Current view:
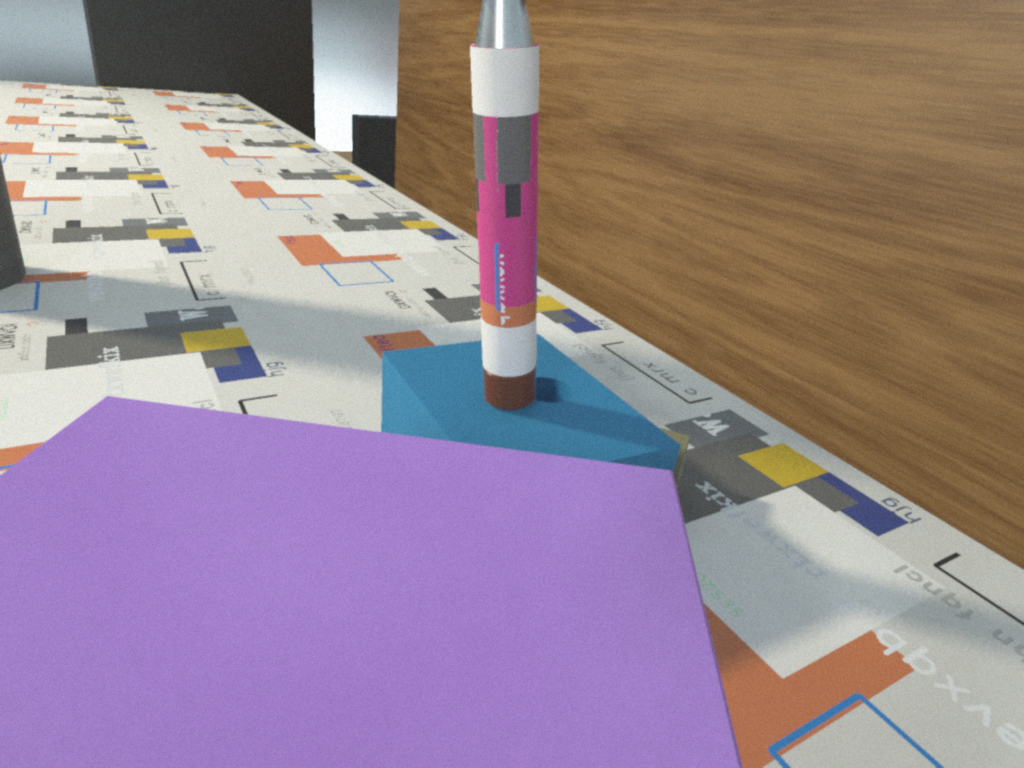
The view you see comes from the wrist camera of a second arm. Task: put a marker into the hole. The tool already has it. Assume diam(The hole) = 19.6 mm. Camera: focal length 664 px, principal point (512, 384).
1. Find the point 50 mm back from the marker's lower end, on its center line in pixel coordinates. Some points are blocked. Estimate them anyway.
(508, 261)
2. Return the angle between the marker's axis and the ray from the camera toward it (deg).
56.8°
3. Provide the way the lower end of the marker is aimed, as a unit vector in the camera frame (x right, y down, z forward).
[0.01, 0.85, 0.53]
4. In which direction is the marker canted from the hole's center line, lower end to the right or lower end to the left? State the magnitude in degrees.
Right, 6.1°
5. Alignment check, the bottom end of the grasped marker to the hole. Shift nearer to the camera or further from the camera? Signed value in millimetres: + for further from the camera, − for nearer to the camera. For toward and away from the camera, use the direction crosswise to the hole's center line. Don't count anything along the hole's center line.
12
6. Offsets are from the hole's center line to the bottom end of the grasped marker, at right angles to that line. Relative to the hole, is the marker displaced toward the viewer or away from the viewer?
Toward the viewer
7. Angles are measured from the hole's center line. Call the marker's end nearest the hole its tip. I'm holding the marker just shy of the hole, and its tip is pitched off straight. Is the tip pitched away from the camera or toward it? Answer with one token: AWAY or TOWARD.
AWAY
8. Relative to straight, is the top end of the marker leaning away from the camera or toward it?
It leans 5.4 degrees toward the camera.
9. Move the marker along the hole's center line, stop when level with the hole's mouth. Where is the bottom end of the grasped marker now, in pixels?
(509, 400)
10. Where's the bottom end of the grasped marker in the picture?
(510, 397)
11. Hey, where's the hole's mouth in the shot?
(546, 389)
